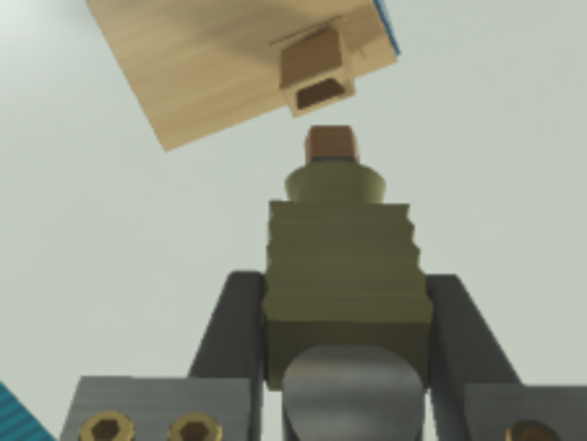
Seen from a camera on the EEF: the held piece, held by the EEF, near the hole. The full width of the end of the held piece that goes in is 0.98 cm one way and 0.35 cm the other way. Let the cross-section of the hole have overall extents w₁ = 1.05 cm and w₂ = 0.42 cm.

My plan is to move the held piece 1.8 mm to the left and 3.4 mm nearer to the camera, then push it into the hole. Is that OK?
Not yet. Twist the held piece 23° anticlockwise, as seen from its back end. Then make that move, and guide it straight in.
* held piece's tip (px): (330, 133)
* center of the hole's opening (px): (318, 92)
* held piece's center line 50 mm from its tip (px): (345, 324)
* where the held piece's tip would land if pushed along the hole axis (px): (328, 108)
